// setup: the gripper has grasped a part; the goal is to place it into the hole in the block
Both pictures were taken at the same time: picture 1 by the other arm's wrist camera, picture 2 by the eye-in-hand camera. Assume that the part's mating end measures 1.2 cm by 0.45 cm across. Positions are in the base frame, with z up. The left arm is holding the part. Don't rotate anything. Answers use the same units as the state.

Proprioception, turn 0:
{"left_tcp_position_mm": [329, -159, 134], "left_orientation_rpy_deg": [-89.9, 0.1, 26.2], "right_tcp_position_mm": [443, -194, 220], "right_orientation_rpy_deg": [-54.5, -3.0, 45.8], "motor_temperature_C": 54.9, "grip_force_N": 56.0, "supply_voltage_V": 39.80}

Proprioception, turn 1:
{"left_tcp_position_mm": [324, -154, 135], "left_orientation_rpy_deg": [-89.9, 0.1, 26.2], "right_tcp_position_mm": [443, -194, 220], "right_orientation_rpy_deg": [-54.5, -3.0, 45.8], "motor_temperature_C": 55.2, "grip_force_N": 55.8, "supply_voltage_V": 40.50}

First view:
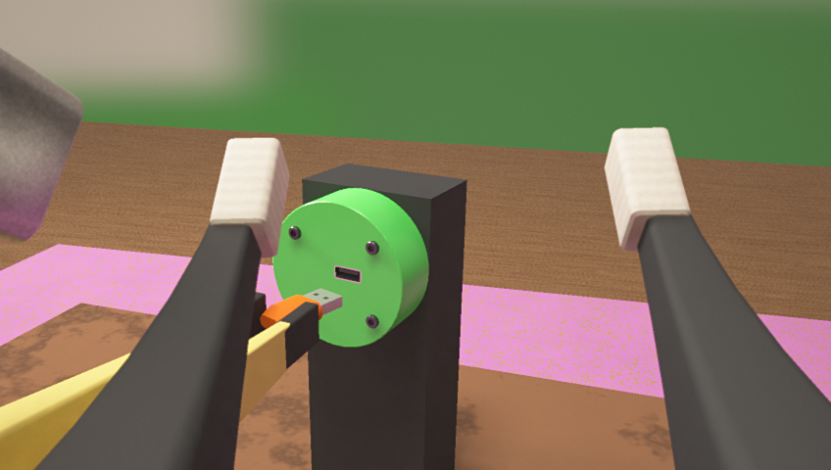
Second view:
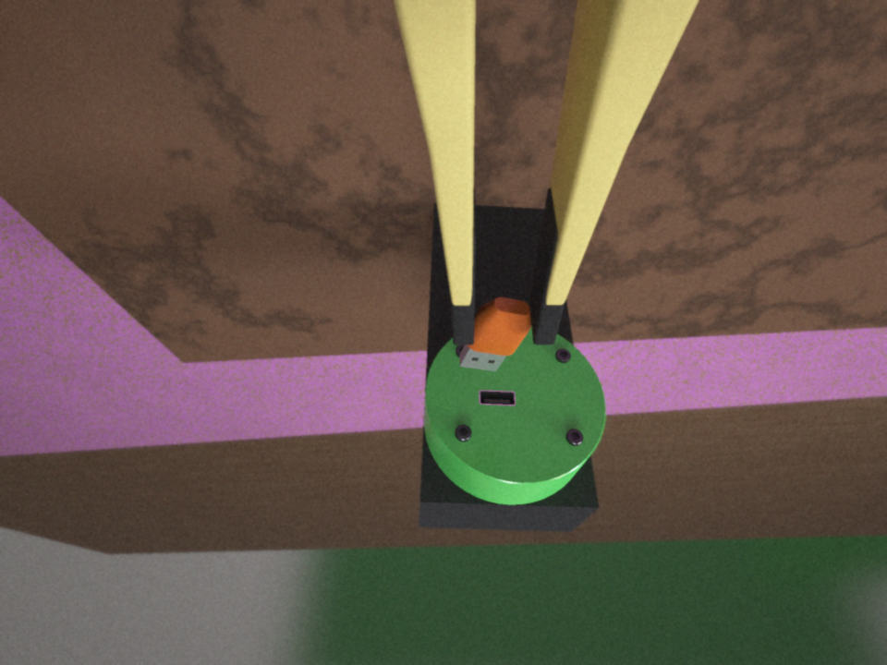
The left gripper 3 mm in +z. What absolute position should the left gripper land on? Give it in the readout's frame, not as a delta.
[324, -154, 138]
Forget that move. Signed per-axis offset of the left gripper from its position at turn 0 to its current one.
[-5, 5, 1]
